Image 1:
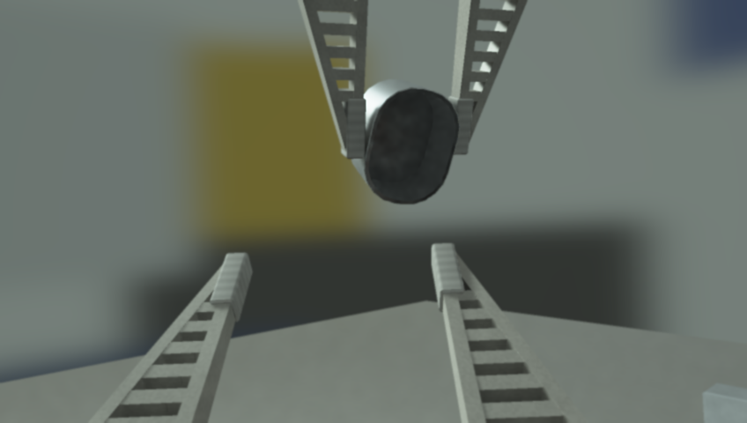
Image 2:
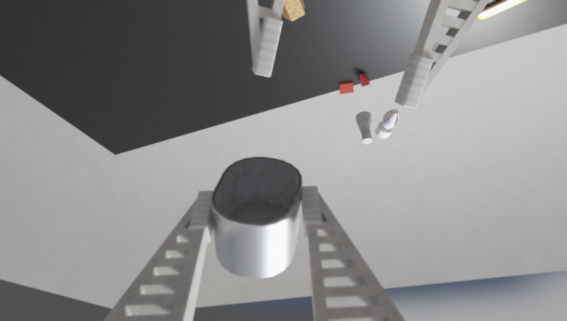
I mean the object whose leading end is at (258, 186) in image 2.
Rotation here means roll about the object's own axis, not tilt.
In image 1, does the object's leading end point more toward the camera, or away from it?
toward
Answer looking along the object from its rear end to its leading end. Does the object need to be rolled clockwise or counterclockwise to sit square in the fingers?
clockwise
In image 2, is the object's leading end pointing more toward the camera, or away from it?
toward
